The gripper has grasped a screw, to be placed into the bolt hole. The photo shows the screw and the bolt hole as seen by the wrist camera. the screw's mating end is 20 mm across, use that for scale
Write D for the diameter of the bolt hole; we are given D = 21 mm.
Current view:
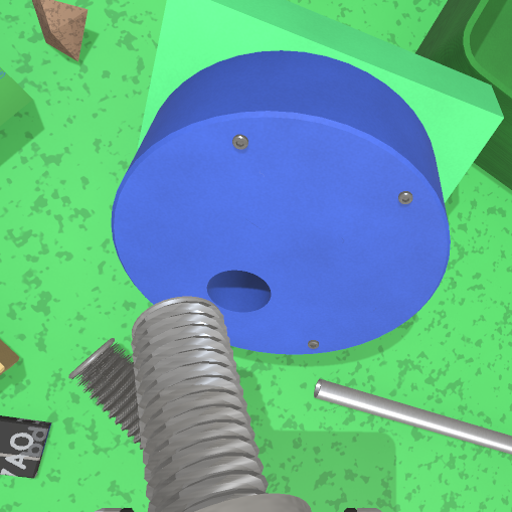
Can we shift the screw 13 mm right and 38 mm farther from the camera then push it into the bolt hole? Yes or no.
No. Swing the screw's back end 20 degrees left and 7 degrees farther from the camera, pivoting on its leading end. Then make that move, and push it straight in.
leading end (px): (178, 325)
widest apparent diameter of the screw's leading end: 87 px
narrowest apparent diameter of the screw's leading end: 54 px
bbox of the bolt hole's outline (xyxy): [207, 270, 270, 312]
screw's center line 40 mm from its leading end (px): (210, 502)
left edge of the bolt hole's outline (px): (207, 285)
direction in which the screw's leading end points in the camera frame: [-0.36, -0.60, 0.71]
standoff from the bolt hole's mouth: 44 mm
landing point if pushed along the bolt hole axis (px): (215, 198)
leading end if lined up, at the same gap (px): (213, 417)
